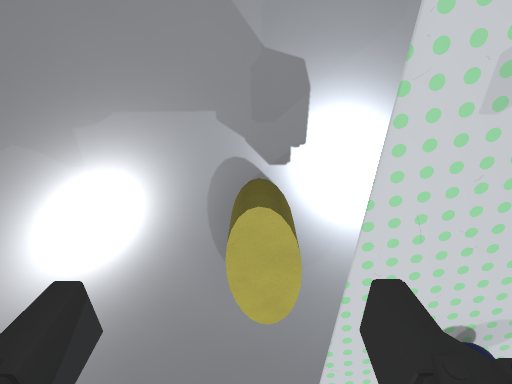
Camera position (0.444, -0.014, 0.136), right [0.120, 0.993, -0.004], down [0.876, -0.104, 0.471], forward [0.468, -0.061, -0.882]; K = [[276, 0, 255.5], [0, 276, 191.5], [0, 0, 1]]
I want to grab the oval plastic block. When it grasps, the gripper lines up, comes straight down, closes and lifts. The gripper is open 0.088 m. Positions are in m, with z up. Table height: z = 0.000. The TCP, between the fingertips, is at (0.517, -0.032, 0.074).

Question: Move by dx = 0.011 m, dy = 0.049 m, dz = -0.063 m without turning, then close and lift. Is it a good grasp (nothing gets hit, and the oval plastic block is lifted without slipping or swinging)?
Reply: No
